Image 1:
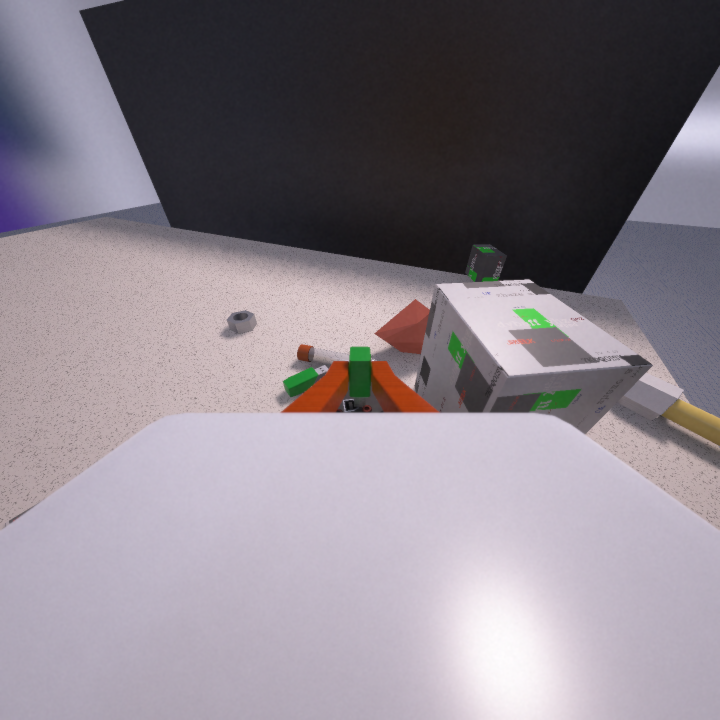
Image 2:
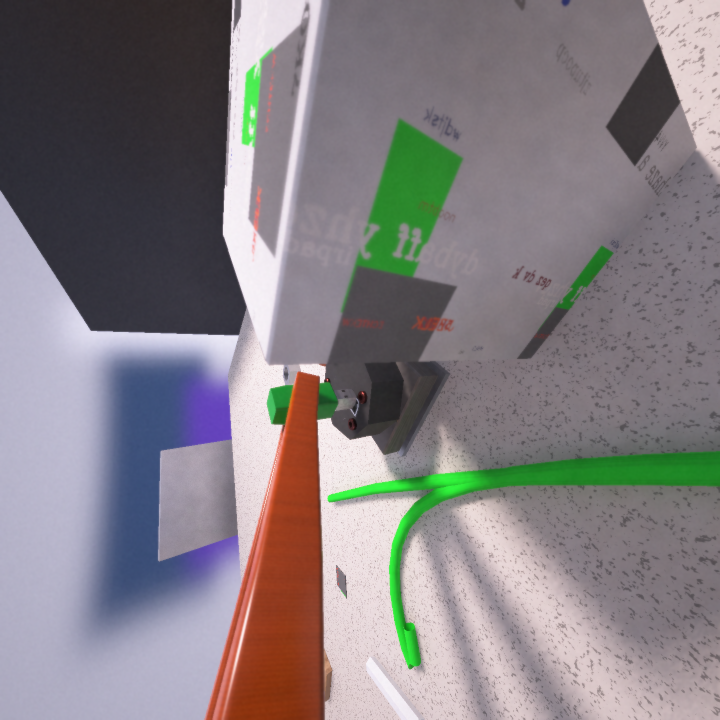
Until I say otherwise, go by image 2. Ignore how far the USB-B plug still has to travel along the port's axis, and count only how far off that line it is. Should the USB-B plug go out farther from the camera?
Yes
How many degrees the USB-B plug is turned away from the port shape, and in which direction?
10° clockwise
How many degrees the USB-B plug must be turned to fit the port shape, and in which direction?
10° counterclockwise
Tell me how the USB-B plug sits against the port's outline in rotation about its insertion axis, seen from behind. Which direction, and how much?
Clockwise, 10 degrees
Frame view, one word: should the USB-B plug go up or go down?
down
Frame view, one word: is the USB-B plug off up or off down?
up
